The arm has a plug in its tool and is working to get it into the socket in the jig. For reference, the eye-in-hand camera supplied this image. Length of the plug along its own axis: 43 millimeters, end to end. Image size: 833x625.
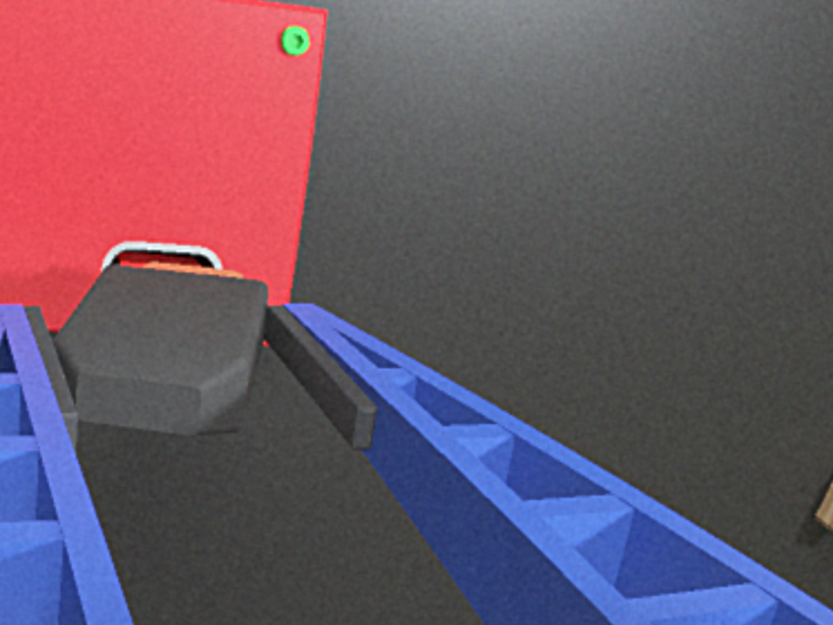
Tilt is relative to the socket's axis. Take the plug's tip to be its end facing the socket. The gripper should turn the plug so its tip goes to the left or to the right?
So the tip goes to the left.

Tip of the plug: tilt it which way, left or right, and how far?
21° to the left

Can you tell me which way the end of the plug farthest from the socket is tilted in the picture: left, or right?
Left

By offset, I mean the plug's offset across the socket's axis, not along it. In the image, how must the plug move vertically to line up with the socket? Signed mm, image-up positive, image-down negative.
-3.2 mm

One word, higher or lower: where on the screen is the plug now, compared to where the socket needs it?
higher

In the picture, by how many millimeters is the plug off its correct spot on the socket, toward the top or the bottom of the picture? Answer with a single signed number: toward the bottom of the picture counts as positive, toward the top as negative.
-3.2 mm

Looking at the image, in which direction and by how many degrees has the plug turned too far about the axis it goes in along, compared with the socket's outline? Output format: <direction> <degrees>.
counterclockwise 4

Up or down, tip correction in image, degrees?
Down 3°

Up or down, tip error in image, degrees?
Up 3°

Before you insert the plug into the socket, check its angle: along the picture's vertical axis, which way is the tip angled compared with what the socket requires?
Up
